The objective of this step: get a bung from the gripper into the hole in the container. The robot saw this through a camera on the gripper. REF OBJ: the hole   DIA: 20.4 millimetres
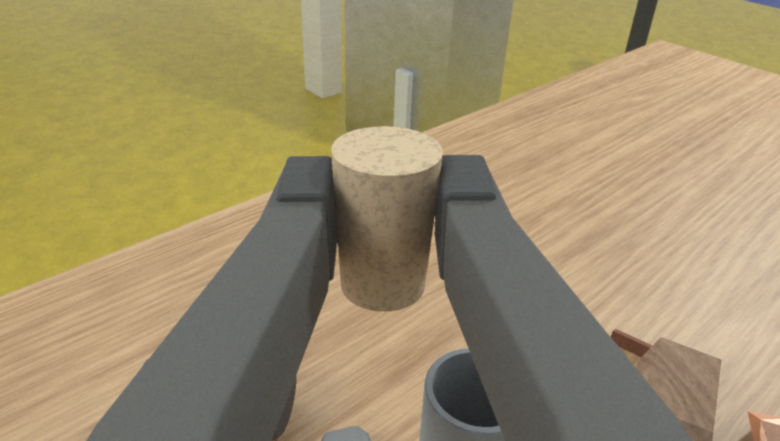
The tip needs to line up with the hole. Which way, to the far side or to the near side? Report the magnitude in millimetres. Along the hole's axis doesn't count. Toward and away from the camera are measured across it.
Near side, 12.0 mm
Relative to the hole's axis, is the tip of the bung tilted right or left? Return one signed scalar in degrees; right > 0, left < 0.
0
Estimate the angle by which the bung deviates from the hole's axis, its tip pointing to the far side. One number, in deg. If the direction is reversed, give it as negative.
-2
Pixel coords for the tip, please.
(382, 284)
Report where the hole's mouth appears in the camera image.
(479, 387)
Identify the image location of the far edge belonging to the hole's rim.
(479, 352)
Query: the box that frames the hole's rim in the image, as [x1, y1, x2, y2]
[432, 352, 526, 427]
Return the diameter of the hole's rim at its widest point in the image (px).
96 px
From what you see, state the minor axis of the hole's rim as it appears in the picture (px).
73 px
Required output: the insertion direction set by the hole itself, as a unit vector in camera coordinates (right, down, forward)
[-0.03, 0.82, 0.57]
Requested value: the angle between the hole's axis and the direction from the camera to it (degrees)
41°
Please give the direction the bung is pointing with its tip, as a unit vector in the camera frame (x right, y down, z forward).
[-0.03, 0.84, 0.54]
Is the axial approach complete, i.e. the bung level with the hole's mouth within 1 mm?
No
